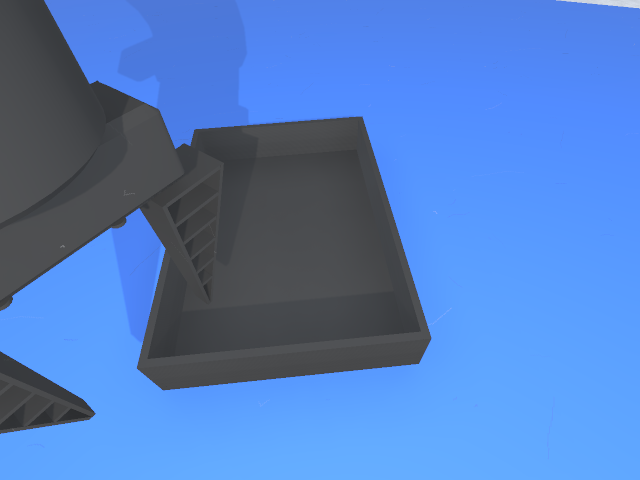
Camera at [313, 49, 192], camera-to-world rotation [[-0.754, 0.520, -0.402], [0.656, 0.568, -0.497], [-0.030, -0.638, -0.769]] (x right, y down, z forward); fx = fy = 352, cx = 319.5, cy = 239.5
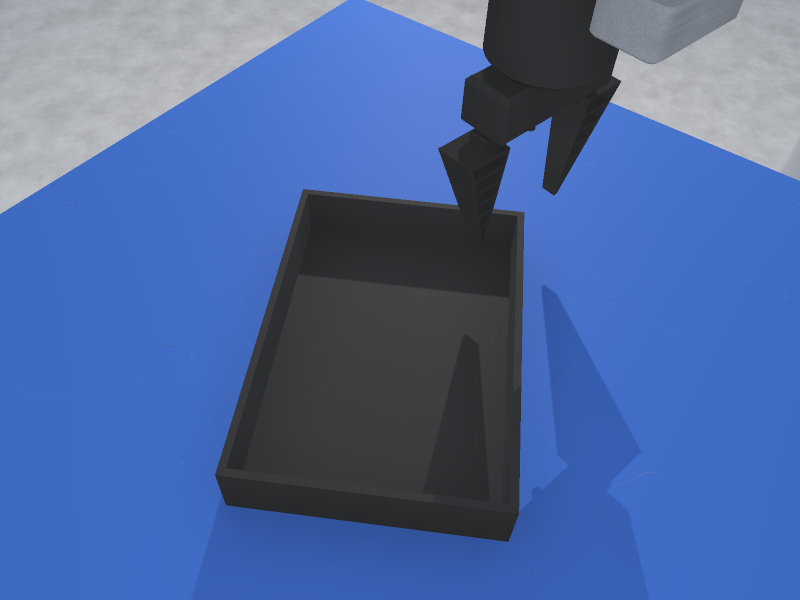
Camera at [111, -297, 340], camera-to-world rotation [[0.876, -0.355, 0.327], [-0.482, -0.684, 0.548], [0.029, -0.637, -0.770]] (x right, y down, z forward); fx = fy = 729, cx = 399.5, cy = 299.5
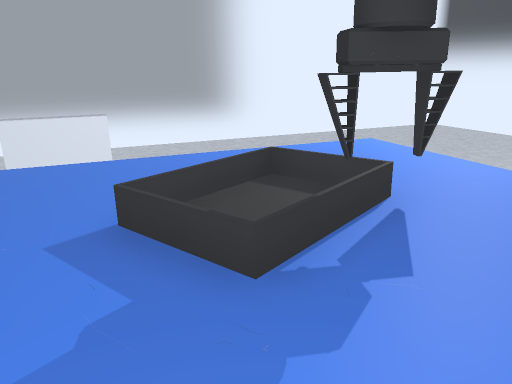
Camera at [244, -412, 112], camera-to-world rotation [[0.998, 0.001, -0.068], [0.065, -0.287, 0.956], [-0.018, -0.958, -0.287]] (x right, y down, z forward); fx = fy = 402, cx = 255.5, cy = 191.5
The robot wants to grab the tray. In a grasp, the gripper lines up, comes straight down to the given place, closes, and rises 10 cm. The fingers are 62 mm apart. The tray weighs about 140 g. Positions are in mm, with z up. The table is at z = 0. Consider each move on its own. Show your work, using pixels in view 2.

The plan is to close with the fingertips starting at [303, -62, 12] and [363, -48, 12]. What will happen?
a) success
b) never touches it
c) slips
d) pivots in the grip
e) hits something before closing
Open fingertips: [473, 266] and [540, 220]
Their height above the table: 12 mm
Way in: clear.
The fingers overlap it by 21 mm from their tips.
Width at the pads: 12 mm
Once gripped, the pads press on it about 20° from head-on.
Weight: about 140 g
Center of mass: [391, 349], 114 mm horizontally from the middle of where it's gripped
The pads can hold that.
Answer: a

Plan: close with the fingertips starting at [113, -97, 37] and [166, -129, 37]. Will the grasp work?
Open fingertips: [179, 418] and [311, 424]
Their height above the table: 37 mm
Way in: clear.
Between the pads: nothing. They close 4 mm short of it.
Answer: No

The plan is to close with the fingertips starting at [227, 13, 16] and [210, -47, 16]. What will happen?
Open fingertips: [308, 224] and [324, 298]
Their height above the table: 16 mm
Way in: a finger hits the tray at [298, 205].
Answer: A finger hits the tray on the way in.

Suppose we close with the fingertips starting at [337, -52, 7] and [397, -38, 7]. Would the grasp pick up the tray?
Open fingertips: [509, 242] and [571, 199]
Their height above the table: 7 mm
Way in: a finger hits the tray at [517, 216].
Answer: No.
